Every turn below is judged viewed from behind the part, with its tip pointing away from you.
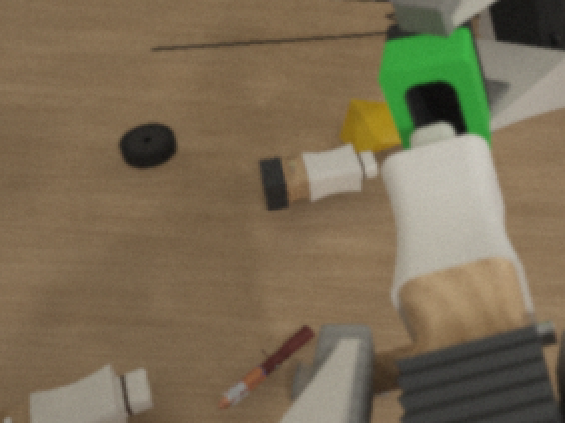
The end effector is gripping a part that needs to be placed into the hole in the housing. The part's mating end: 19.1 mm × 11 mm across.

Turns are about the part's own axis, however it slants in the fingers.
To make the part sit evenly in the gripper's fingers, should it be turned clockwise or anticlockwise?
Clockwise

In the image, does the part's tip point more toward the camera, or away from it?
Away
